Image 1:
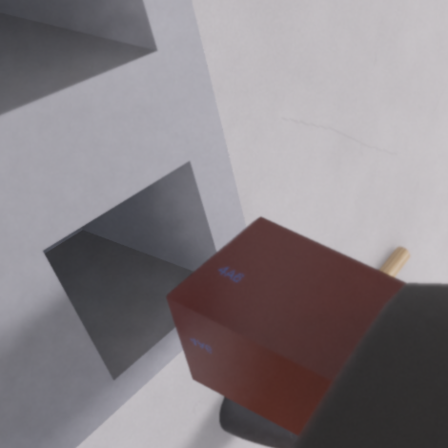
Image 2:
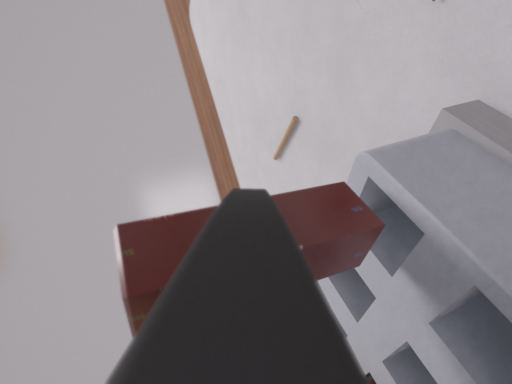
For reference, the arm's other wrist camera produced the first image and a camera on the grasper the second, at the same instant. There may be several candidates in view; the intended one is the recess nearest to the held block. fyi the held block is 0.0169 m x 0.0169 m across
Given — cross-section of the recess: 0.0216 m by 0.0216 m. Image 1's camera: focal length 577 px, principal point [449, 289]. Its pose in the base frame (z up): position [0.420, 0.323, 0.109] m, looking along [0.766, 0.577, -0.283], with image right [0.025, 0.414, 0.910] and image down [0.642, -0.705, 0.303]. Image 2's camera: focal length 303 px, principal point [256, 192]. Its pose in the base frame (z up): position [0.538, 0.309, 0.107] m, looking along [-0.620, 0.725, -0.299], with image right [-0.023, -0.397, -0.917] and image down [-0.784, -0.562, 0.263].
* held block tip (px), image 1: [221, 296]
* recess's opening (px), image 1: [152, 270]
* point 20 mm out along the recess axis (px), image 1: [277, 318]
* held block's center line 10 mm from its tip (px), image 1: [284, 327]
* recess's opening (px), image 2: [380, 227]
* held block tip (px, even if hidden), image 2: [354, 223]
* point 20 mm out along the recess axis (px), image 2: [321, 249]
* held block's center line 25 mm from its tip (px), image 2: [275, 244]
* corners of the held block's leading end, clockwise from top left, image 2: [347, 184], [384, 224], [361, 261], [330, 222]
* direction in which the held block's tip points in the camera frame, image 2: [0.90, -0.16, 0.40]
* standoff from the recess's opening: 8.5 mm
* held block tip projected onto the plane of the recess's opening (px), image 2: [378, 214]
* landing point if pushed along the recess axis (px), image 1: [172, 277]
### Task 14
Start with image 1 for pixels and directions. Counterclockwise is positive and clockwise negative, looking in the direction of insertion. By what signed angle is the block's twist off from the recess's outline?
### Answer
+3°
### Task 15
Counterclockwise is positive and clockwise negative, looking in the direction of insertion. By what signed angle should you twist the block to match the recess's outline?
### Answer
-3°
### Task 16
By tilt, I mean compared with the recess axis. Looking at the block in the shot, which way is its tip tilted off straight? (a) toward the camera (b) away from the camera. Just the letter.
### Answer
a
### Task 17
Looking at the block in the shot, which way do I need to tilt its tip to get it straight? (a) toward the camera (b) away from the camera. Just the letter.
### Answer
b
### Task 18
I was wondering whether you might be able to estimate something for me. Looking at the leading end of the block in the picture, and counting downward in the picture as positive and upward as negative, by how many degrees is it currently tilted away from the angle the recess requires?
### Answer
-5°
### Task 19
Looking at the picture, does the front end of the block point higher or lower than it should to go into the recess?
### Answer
higher
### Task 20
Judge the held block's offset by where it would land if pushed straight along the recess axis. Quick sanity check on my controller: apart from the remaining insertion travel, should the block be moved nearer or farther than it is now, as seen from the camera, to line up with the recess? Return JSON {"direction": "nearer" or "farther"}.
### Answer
{"direction": "nearer"}
